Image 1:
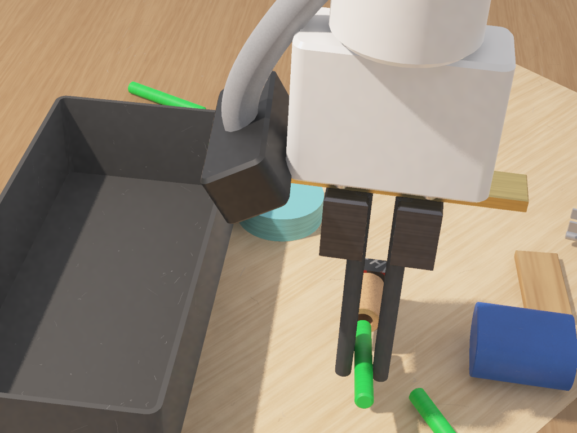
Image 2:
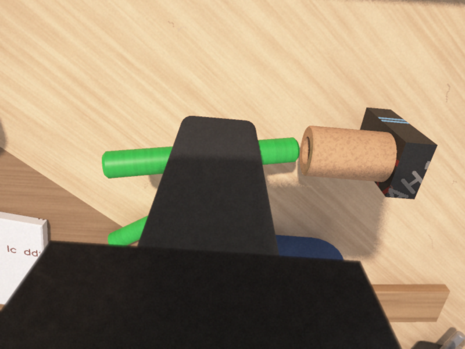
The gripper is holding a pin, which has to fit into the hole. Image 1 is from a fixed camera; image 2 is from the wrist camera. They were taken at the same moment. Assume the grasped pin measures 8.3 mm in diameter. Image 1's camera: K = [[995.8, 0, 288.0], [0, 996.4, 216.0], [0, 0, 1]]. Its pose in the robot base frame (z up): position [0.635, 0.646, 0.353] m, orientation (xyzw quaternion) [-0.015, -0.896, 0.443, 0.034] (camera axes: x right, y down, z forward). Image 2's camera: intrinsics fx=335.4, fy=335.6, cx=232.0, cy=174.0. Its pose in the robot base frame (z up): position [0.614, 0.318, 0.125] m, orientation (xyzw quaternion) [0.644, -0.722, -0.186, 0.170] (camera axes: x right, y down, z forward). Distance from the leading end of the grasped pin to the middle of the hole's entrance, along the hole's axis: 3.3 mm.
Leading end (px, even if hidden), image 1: (362, 326)

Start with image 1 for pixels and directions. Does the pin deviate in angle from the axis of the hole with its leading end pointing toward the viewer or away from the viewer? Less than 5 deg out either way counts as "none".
Away

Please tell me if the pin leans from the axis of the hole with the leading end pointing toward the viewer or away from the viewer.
Away
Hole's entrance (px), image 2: (306, 150)
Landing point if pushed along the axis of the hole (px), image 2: (305, 150)
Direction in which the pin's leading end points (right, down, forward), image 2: [0.98, -0.09, 0.19]
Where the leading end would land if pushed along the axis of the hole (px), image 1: (363, 321)
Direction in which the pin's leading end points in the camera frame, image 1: [0.06, -0.43, 0.90]
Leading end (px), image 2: (296, 149)
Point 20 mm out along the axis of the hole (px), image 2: (246, 145)
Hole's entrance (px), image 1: (363, 321)
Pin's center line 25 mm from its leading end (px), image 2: (222, 155)

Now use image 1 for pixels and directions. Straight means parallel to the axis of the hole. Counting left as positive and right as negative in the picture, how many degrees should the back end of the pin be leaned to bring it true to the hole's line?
5°
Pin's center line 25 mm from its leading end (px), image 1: (363, 355)
